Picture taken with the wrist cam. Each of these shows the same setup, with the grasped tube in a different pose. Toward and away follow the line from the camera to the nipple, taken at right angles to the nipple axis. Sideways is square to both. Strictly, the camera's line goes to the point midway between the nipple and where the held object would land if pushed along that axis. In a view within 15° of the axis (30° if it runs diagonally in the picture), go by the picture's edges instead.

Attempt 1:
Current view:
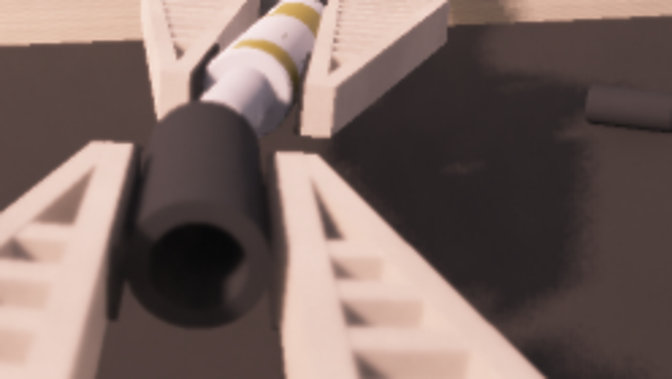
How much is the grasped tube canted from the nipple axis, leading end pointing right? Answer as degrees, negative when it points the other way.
-12.2
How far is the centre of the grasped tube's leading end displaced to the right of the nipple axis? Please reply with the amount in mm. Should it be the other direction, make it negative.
1
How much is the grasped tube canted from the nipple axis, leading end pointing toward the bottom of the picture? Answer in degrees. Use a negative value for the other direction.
-3.7
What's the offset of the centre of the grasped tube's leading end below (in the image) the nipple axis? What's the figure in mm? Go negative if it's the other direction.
-1
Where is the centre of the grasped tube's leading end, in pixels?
(204, 152)

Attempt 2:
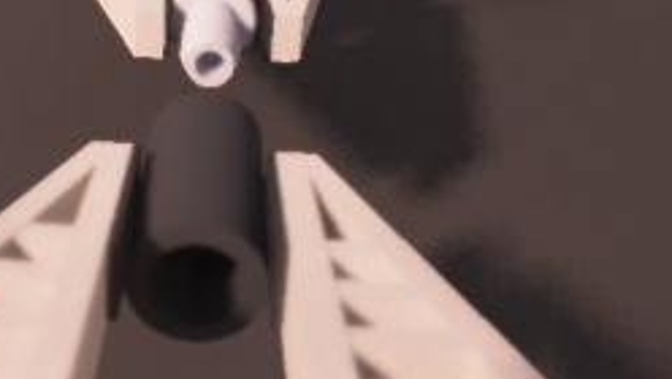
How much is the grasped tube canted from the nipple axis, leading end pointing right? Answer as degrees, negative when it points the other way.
0.3
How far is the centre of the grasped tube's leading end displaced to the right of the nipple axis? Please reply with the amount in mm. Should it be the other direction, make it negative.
0
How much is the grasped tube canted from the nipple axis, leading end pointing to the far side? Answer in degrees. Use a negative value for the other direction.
-0.1
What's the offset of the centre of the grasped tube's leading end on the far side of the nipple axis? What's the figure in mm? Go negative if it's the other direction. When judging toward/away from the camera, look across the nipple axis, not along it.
0
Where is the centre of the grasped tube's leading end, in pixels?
(205, 141)

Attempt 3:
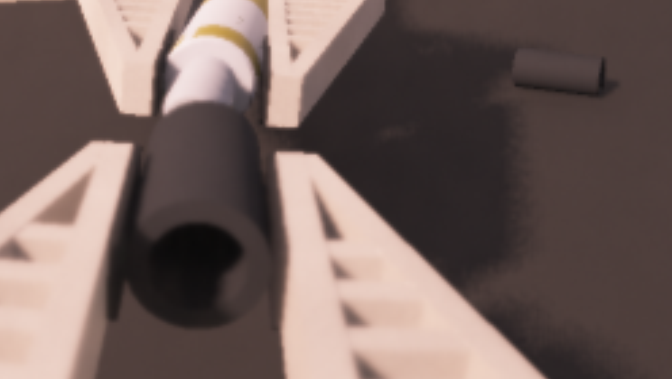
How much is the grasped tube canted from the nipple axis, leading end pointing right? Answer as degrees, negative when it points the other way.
-5.8
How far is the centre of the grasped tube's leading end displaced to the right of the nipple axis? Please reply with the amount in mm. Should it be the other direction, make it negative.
3
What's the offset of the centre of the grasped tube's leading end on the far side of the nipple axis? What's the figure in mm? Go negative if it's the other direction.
-1
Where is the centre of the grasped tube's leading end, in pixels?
(204, 152)

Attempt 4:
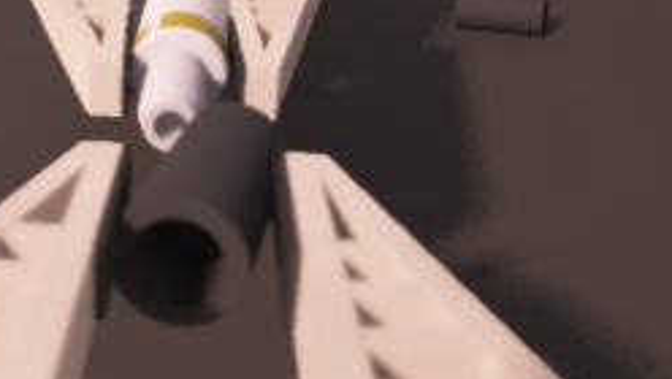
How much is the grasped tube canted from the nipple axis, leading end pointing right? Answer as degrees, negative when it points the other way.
10.4
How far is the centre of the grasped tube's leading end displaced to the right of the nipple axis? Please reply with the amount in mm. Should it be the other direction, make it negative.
9
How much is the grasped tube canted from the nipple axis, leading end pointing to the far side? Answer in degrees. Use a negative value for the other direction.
4.3
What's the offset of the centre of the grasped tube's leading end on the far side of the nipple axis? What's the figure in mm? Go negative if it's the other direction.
1
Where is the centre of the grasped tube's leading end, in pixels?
(233, 154)
